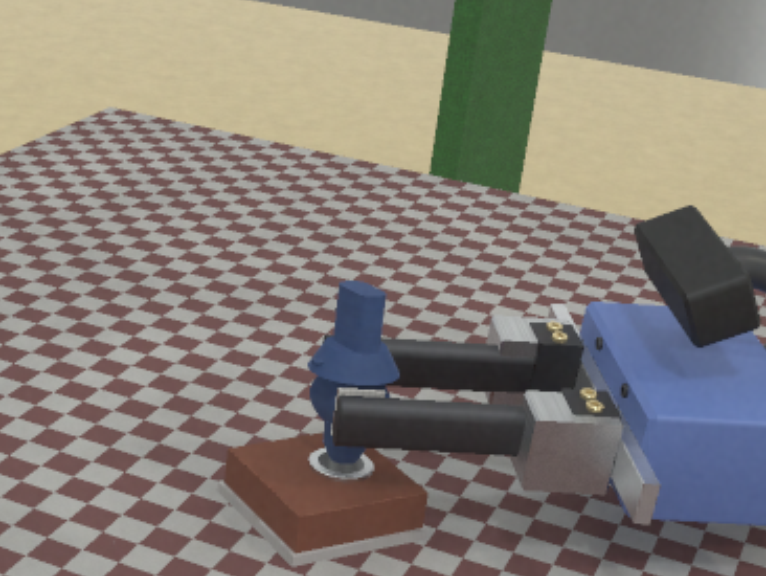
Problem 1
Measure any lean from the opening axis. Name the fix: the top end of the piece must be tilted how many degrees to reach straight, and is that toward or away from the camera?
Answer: 6 degrees toward the camera
